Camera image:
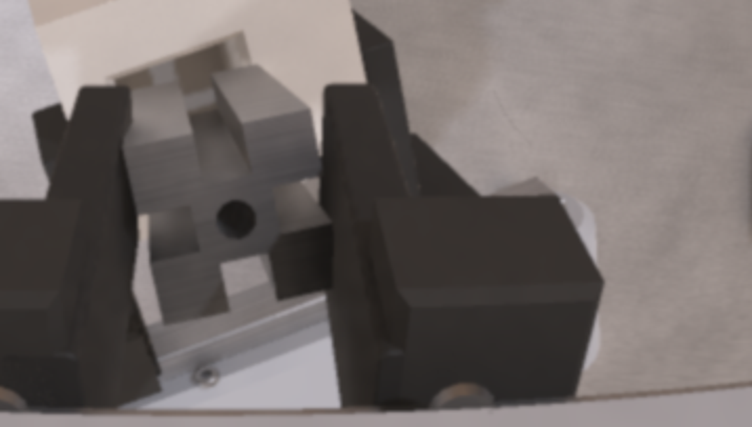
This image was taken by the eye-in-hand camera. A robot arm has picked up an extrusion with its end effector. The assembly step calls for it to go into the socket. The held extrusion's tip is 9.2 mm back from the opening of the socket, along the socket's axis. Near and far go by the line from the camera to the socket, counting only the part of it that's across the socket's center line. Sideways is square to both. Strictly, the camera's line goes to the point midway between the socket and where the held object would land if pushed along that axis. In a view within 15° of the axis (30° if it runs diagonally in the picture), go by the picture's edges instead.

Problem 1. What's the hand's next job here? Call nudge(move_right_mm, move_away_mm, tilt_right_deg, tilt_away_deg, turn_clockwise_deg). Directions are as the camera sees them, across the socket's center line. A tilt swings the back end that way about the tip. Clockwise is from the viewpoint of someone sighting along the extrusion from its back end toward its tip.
nudge(0.0, 0.0, 2, 17, -6)
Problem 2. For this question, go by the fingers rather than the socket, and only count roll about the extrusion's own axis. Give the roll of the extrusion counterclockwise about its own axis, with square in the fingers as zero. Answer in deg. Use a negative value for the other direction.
11
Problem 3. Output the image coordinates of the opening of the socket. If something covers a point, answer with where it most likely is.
(193, 117)
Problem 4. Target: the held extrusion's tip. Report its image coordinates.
(206, 140)
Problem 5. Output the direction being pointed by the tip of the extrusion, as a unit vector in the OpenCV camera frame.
[-0.08, -0.17, 0.98]
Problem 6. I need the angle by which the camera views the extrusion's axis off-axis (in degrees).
10°
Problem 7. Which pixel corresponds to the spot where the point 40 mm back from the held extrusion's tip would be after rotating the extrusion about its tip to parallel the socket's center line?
(286, 272)
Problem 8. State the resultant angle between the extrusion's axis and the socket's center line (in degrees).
17°
